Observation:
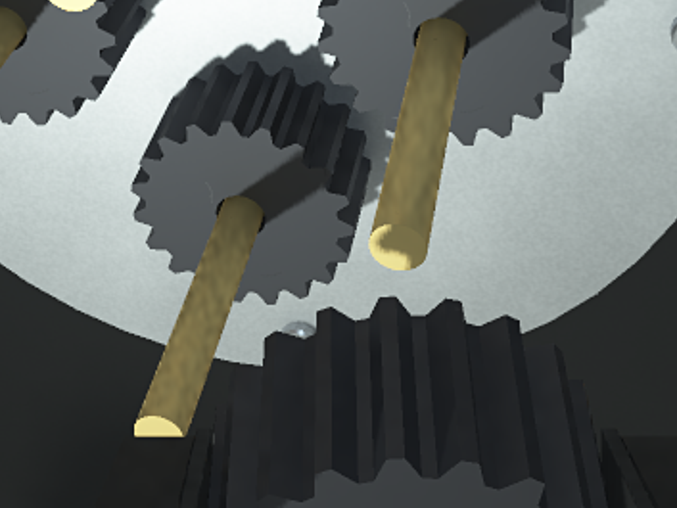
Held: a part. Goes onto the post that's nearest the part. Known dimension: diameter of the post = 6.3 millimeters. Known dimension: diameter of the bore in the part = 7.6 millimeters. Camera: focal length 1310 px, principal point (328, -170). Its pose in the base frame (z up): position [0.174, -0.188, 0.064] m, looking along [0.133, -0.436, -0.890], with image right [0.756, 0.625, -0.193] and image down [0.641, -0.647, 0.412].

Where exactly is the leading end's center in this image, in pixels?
(402, 428)
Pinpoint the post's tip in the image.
(397, 247)
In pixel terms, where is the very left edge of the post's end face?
(369, 240)
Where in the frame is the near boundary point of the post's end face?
(402, 225)
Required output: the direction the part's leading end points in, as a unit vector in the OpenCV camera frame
[0.00, -0.48, 0.88]
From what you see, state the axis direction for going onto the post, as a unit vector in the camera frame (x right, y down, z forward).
[0.19, -0.41, 0.89]
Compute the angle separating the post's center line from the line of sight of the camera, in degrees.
43
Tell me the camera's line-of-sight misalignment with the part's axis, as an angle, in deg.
53
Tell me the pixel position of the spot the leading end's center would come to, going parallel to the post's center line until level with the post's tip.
(432, 255)
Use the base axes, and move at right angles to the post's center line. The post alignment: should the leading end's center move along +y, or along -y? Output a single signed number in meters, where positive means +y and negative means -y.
-0.002
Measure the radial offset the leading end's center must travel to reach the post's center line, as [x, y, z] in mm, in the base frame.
[-3.2, -2.0, 0.0]
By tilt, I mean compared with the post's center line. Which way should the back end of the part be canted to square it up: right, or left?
It should be canted left.
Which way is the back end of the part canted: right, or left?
It's canted right.
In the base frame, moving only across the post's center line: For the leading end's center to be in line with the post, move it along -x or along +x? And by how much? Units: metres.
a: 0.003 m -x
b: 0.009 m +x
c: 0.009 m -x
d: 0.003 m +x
a
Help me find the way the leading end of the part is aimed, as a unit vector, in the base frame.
[-0.19, -0.07, -0.98]
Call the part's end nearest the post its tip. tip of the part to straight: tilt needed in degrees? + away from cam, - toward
+3°
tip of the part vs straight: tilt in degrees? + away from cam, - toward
-3°
